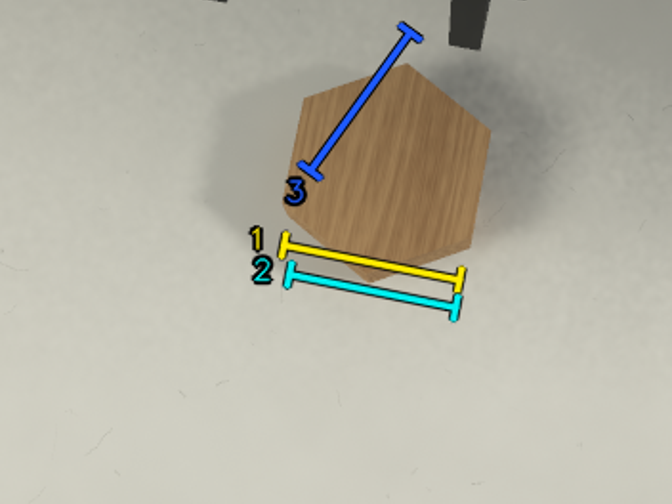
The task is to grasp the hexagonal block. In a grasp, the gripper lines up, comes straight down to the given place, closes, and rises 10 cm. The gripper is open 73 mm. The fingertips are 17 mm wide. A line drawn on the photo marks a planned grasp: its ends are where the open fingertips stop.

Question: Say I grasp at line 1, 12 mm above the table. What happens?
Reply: It slips out as the fingers close.
